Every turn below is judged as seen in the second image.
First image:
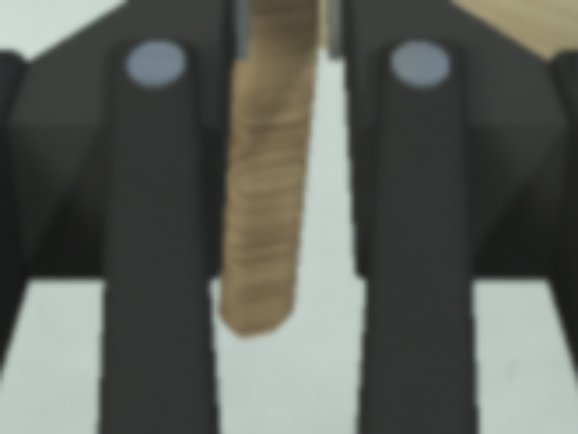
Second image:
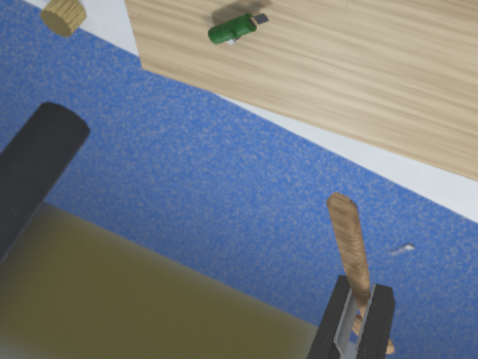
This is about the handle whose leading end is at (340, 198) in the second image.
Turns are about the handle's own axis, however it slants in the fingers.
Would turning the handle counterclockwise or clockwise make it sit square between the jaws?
Counterclockwise
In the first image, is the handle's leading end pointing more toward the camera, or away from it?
Away
